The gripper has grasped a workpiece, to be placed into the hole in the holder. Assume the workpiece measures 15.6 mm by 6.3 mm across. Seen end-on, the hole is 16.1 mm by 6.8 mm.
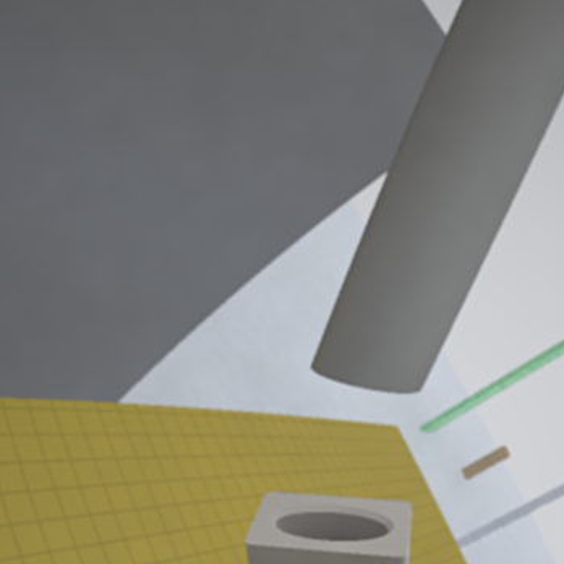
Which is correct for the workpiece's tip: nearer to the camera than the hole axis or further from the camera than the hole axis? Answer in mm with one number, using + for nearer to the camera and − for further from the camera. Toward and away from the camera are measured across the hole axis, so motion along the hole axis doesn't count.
+0.5

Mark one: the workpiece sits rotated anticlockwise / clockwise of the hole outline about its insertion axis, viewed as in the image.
anticlockwise

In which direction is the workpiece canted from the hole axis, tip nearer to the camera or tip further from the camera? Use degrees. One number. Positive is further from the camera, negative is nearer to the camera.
+2

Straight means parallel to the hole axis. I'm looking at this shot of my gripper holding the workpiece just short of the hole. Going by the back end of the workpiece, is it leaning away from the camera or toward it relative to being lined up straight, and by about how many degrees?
Toward the camera, 2°

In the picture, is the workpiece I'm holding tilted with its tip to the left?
Yes

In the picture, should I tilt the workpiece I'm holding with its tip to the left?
No
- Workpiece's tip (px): (368, 377)
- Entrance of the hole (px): (331, 522)
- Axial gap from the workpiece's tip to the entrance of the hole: 21.9 mm
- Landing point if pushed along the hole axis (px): (368, 523)
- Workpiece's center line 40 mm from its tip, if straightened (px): (363, 32)
